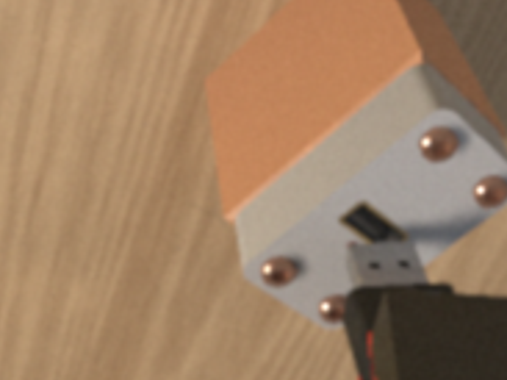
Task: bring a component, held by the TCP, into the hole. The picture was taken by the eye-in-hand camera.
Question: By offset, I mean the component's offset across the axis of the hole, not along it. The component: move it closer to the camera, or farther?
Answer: Closer
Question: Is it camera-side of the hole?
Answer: No.
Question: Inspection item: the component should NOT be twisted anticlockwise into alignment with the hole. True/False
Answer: True
